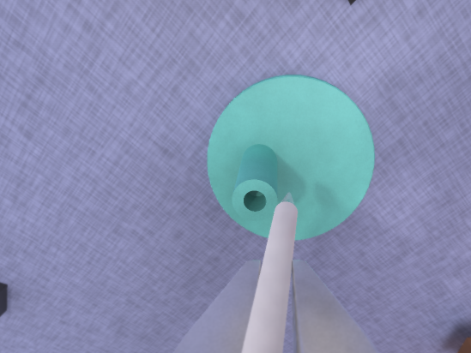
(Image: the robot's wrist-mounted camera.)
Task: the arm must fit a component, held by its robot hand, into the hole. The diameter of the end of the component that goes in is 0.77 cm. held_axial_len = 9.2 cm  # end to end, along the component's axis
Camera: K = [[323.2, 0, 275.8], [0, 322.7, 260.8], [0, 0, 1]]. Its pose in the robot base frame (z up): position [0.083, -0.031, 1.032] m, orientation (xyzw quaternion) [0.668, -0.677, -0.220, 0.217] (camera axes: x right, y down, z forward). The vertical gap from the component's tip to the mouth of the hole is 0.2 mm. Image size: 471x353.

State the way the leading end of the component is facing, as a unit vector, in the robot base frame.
[0.00, -0.10, -0.99]
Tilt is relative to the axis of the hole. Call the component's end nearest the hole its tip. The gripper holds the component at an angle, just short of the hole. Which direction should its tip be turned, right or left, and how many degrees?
Left, 6 degrees
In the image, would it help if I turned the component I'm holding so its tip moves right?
No
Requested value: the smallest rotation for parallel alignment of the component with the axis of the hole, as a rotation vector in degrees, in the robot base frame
[6, 0, 0]
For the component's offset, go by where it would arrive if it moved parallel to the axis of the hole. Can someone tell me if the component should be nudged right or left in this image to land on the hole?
It should be nudged left.
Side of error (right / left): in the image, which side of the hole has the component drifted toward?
Right
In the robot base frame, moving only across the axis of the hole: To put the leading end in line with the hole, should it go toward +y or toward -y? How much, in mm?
15.0 mm +y
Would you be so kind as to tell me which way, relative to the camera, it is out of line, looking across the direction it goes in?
Toward the camera
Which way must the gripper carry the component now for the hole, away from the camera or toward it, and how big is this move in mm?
Away from the camera, 4.0 mm.
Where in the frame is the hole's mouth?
(254, 201)
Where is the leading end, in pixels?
(289, 193)
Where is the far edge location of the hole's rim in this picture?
(254, 211)
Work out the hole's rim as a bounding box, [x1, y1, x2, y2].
[243, 190, 266, 211]
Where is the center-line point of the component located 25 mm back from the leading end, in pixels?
(284, 222)
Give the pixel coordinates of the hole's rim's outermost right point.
(266, 201)
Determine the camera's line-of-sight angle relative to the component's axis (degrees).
25
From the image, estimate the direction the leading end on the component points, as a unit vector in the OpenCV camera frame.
[0.10, -0.59, 0.80]
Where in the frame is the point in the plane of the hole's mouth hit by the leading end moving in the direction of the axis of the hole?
(289, 193)
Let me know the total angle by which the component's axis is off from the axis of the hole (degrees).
6
